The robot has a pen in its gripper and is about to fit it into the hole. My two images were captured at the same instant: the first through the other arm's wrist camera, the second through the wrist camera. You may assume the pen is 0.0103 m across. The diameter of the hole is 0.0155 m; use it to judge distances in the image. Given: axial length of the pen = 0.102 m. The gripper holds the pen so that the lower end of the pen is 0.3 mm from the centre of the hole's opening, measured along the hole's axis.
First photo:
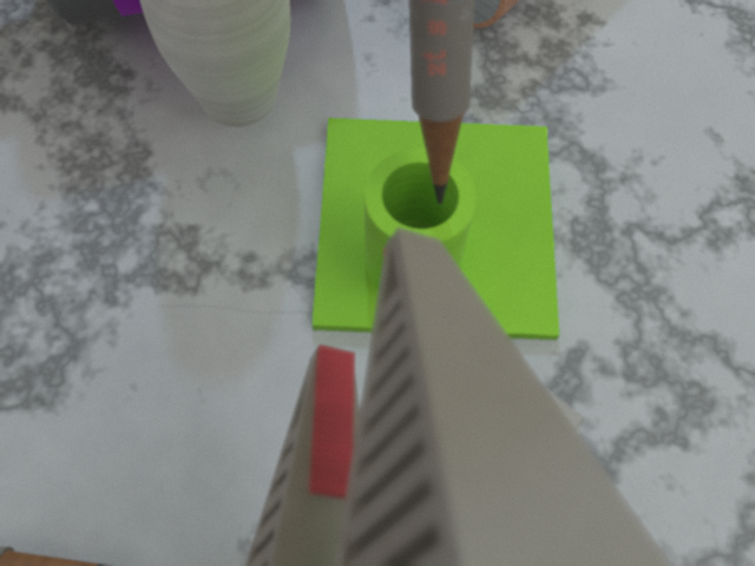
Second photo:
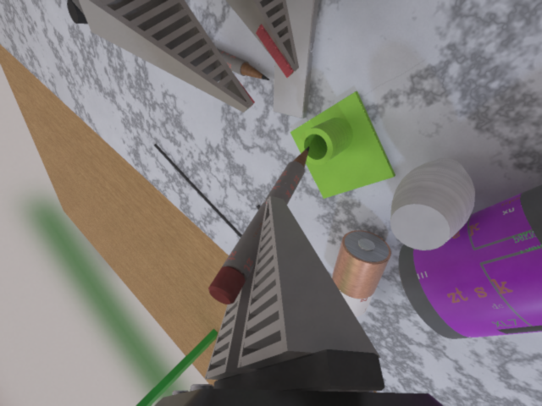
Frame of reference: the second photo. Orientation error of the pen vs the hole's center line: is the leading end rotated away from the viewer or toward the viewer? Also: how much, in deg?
4° away
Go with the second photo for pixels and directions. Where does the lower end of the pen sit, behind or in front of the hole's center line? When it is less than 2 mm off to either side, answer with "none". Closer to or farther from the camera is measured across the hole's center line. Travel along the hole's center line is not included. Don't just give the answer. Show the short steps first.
The second photo: leading end at (308, 147), hole at (315, 147)
The first photo: leading end at (440, 202), hole at (420, 195)
Let g be the gap along the axis, d the offset away from the second photo's camera, and s the offset downward in the second photo
s ≈ -1.8 mm
In the second photo it looks 3.3 mm out along the axis: 0.56 g + 0.83 d + 0.01 s = 3.3
In the first photo it looks 4.0 mm across the axis (right is positive): 0.99 d - 0.12 s = 4.0
Solving: g = 0.3 mm, d = 3.8 mm
So: behind
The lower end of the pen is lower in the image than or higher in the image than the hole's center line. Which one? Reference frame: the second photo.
higher
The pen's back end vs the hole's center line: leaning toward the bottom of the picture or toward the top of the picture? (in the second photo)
down
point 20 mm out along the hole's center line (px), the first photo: (427, 136)
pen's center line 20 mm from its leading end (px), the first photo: (440, 119)
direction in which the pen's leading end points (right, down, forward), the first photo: [0.05, 0.67, 0.74]
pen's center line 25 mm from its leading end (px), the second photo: (294, 170)
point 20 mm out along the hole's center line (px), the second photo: (296, 157)
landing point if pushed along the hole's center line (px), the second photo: (309, 147)
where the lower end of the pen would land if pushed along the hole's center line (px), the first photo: (439, 203)
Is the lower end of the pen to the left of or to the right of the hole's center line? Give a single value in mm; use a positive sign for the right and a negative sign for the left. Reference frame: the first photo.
4.1
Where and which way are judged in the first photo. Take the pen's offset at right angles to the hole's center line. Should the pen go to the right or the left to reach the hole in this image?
The left
